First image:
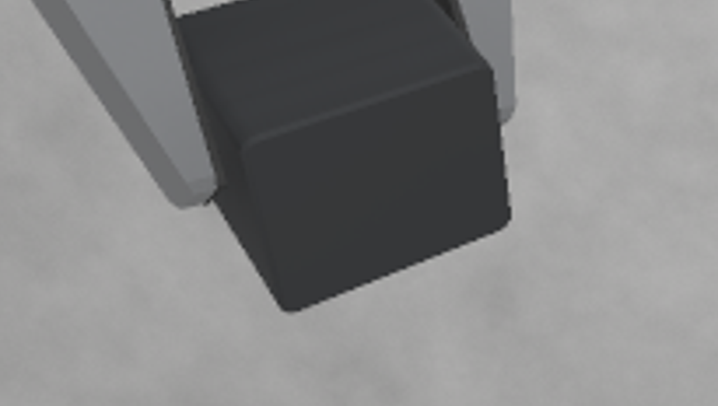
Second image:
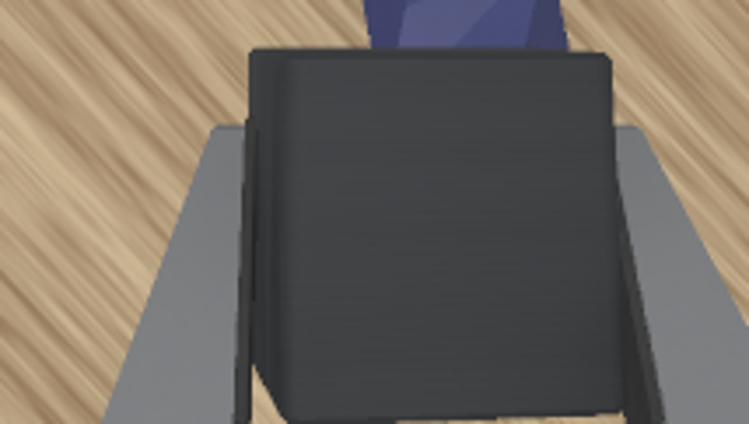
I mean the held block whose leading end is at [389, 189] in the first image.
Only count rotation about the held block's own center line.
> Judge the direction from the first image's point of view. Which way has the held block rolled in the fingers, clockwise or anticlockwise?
Anticlockwise
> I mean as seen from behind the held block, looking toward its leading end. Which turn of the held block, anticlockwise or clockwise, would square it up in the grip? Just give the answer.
Anticlockwise
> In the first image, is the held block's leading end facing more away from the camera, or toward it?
Toward
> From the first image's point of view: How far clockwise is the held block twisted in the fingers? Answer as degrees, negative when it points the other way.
-8
